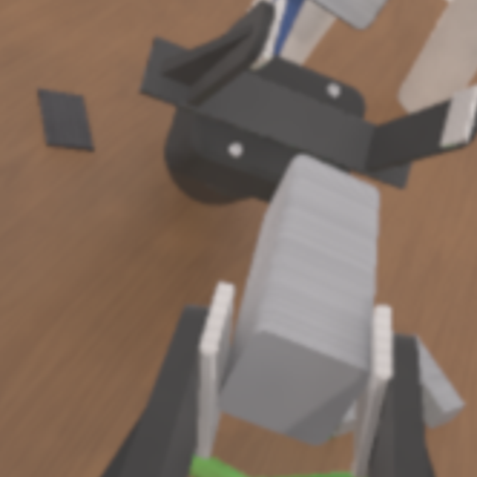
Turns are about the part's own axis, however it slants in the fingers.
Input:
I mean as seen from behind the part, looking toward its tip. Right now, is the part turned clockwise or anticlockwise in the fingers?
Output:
clockwise
